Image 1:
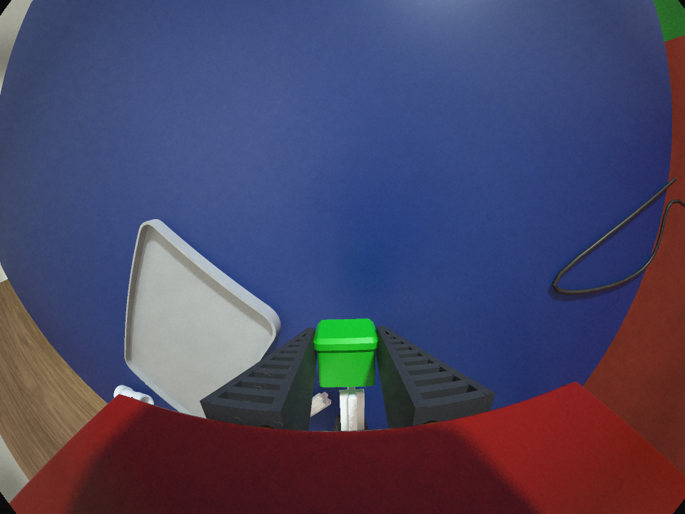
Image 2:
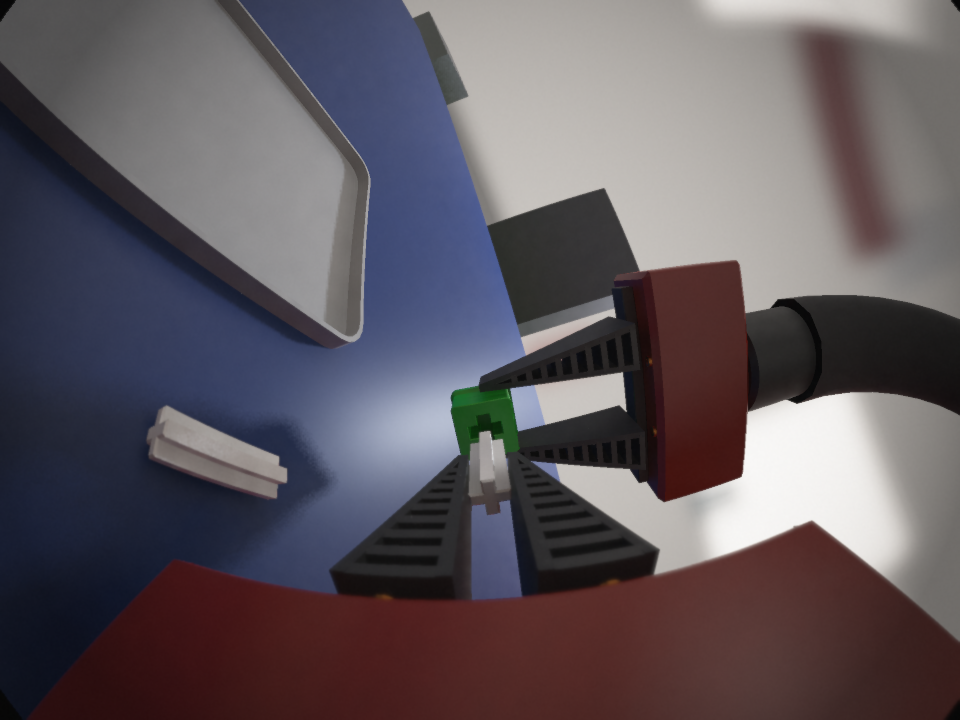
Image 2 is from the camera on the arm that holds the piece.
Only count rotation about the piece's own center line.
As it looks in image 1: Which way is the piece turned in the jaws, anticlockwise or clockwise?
clockwise
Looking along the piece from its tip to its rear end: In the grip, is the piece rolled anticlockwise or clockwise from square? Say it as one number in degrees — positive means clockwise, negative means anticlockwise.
6
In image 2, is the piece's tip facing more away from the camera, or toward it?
away
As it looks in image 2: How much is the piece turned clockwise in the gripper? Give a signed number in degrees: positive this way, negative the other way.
-6
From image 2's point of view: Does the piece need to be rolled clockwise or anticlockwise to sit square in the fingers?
clockwise
